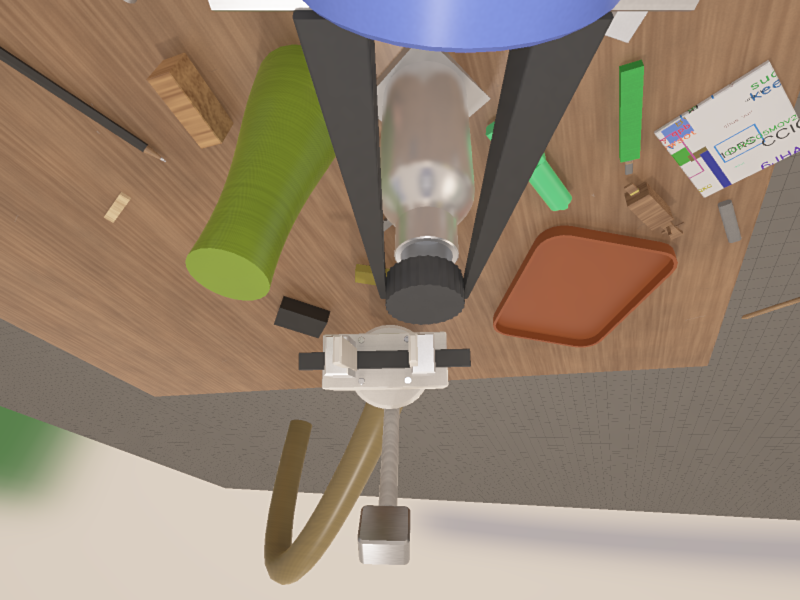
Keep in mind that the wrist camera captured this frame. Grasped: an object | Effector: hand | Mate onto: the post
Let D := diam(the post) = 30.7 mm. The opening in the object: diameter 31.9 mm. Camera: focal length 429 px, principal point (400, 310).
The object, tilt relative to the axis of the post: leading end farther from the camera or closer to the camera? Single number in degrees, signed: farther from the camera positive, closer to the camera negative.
1
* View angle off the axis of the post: 54°
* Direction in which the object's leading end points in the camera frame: [0.00, -0.87, 0.50]
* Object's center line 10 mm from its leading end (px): (424, 296)
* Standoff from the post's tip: 1.25 cm
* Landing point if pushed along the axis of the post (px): (423, 256)
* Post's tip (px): (426, 257)
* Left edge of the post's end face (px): (395, 257)
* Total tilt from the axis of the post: 2°
